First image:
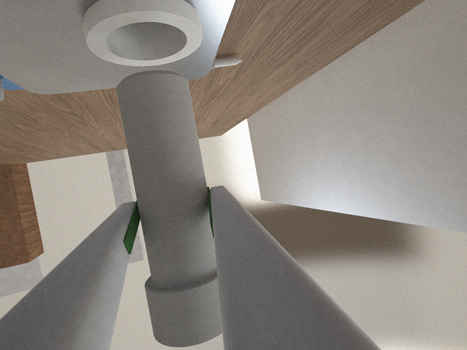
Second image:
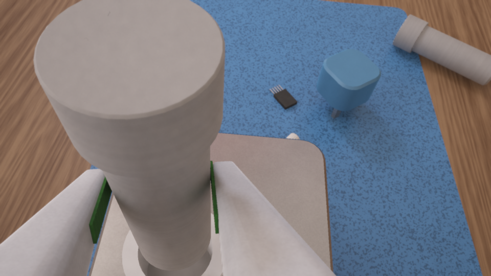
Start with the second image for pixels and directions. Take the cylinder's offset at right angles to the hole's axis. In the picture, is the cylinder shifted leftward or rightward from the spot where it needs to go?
It's shifted rightward.
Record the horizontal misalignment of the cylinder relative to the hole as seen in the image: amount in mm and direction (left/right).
1.0 mm right
